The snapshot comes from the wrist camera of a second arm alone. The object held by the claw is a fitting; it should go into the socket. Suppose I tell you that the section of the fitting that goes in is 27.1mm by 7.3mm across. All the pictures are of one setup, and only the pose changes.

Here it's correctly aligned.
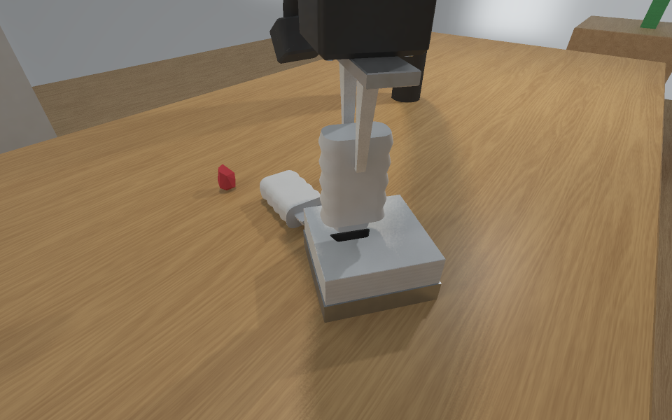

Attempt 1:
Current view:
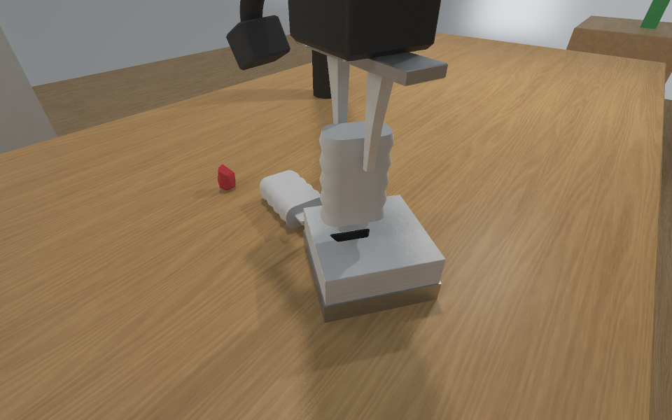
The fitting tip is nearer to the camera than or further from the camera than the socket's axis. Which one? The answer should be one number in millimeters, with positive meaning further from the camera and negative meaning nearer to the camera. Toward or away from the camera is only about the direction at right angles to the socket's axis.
0.0

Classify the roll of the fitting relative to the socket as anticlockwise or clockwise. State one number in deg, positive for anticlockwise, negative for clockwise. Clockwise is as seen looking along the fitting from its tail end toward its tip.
0

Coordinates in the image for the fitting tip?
[351, 227]

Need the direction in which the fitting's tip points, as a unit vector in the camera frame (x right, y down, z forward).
[-0.02, 0.80, 0.60]

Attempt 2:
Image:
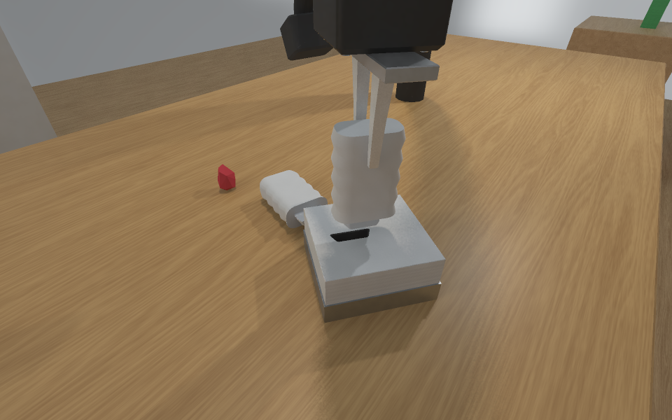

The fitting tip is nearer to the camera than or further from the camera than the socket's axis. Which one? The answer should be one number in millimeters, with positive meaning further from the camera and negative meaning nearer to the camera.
2.5

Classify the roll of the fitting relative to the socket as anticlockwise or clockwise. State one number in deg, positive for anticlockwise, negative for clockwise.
0

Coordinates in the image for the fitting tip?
[362, 224]

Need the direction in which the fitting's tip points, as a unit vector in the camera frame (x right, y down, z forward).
[-0.01, 0.80, 0.60]

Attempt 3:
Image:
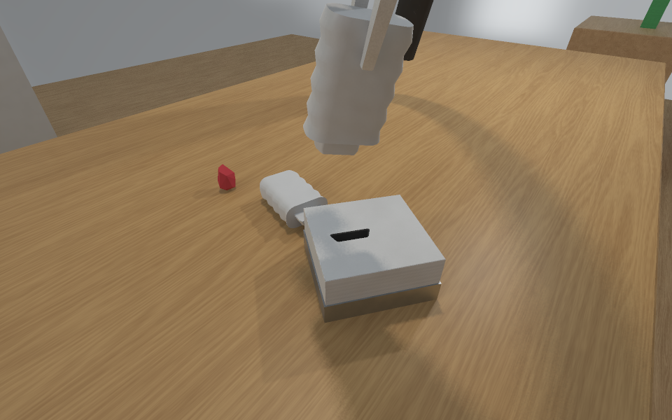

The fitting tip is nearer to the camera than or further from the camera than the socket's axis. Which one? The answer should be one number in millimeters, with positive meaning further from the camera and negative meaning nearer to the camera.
-4.2

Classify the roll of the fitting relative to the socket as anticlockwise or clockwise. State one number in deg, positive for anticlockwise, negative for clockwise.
0

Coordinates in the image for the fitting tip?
[337, 151]

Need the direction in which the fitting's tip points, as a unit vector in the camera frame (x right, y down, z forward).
[-0.20, 0.73, 0.65]

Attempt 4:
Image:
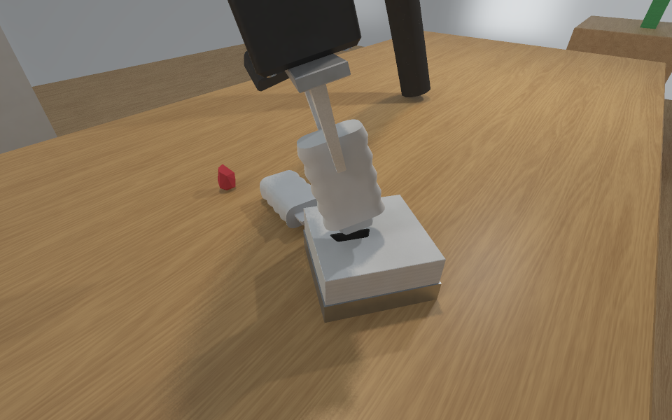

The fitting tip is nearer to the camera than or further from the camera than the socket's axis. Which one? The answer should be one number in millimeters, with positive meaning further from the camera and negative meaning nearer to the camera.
1.4

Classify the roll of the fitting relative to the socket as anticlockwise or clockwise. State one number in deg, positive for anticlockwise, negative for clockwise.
0

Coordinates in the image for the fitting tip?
[357, 227]

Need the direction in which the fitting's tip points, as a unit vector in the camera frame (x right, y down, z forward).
[0.27, 0.79, 0.55]

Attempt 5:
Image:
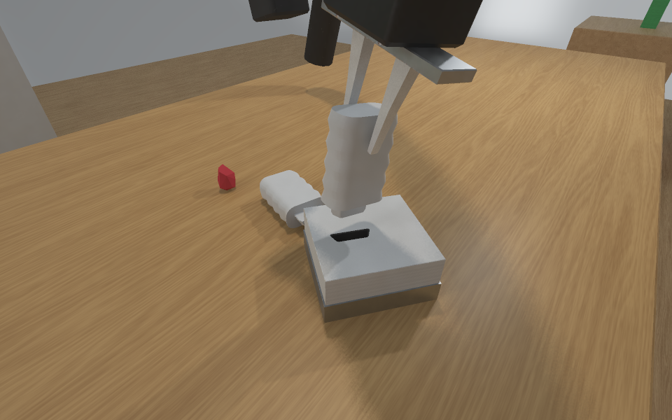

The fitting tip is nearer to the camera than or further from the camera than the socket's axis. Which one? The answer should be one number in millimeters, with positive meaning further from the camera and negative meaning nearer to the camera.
5.3

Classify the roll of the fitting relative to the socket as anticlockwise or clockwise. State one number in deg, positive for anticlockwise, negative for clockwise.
18

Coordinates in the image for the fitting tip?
[349, 212]

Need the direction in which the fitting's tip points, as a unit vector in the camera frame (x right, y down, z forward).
[-0.10, 0.83, 0.54]
